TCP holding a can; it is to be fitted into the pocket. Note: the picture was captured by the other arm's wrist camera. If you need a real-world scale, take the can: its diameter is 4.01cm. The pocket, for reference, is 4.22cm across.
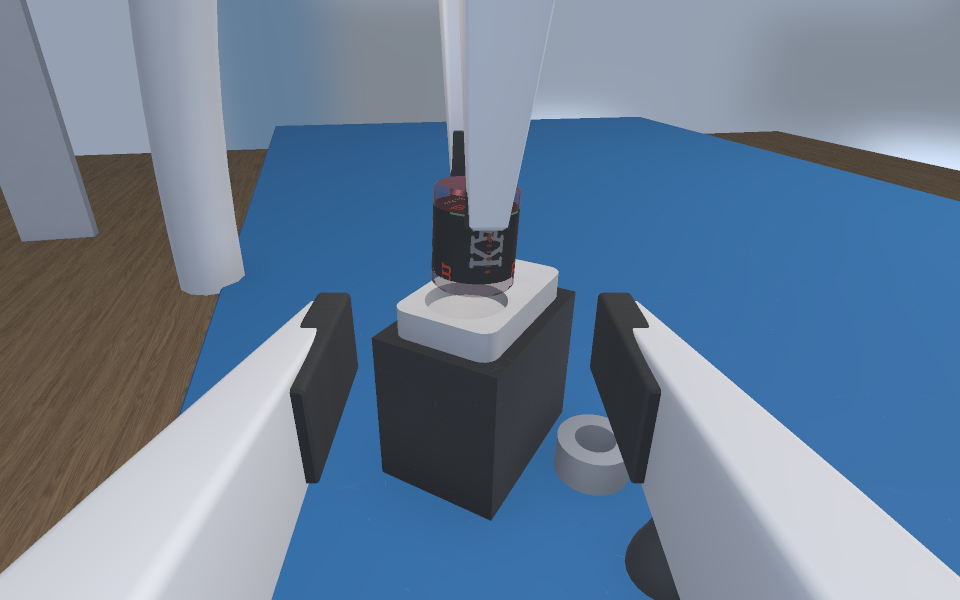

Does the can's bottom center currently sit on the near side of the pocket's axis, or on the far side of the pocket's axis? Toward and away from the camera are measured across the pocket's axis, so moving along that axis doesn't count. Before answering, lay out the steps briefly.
Bottom at (472, 282), pocket at (466, 299)
Gap along the axis ≈ 10.8 mm
Pushed straight in, it lands at (471, 302)
Its miss has a component of 3.2 px to the near side
Scale that way ≈ 0.89 px/mm
Offset = 3.2 / 0.89 = 3.6 mm
Answer: Near side

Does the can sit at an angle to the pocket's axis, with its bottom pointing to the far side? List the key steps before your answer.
If it were straight, the can would be seen about 65° from end-on
It's seen about 68° from end-on
Its top leans 68 - 65 = 3° to the far side, so its bottom points to the near side
Answer: No

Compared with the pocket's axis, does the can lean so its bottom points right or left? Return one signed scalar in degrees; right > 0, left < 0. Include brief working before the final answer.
Bottom at (472, 282)
20 mm back along its center line: (474, 243)
If it were straight, that would be at (472, 244)
The difference has a component of 1.6 px right
At about 2.1 px/mm, that's 1.6 / 2.1 = 0.8 mm
Its top leans asin(0.8 / 20) = 2° that way, so its bottom points left
Answer: -2
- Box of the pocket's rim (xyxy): [424, 282, 508, 319]
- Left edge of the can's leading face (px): (435, 281)
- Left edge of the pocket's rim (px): (425, 298)
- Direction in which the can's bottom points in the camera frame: [-0.05, 0.91, 0.40]
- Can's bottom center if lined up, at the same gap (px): (466, 279)
